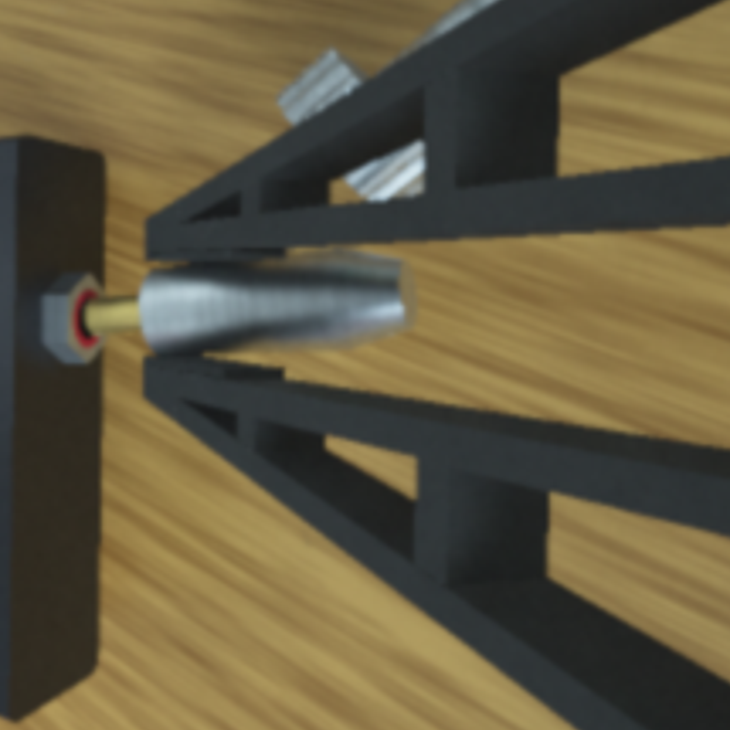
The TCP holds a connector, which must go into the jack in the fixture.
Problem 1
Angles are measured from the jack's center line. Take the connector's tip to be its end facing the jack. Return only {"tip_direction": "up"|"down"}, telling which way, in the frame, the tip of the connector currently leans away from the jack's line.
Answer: {"tip_direction": "down"}
